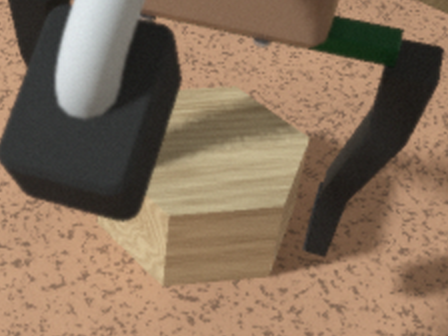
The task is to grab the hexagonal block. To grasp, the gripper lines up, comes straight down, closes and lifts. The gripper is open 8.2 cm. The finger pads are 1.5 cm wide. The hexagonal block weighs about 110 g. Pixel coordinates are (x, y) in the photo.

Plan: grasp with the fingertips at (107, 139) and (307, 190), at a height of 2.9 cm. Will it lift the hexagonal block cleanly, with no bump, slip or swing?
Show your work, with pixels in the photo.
Way in: clear.
The fingers overlap it by 1.0 cm from their tips.
Width at the pads: 7.2 cm
Once gripped, the pads press on it head-on.
Weight: about 110 g
Center of mass: (200, 181), 0.0 cm horizontally from the middle of where it's gripped
The pads can hold that.
Answer: Yes
